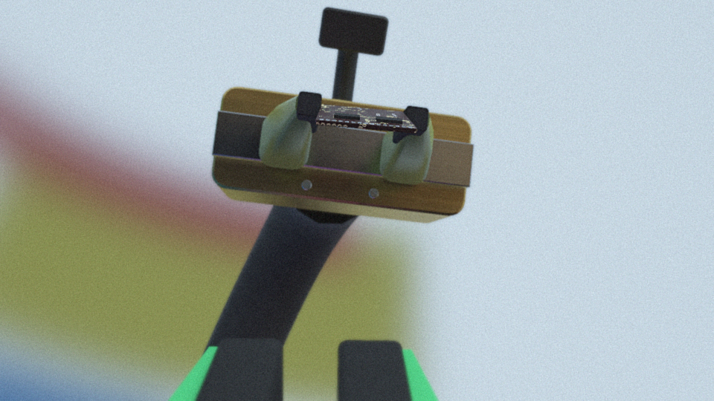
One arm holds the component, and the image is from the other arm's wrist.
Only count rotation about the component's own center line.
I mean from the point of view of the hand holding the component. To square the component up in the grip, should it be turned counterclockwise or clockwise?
Counterclockwise
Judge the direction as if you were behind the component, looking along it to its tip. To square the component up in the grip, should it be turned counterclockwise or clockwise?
Counterclockwise
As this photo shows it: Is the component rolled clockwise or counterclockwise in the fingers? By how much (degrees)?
Counterclockwise, 2.7°
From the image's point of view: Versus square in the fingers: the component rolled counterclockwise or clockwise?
Counterclockwise
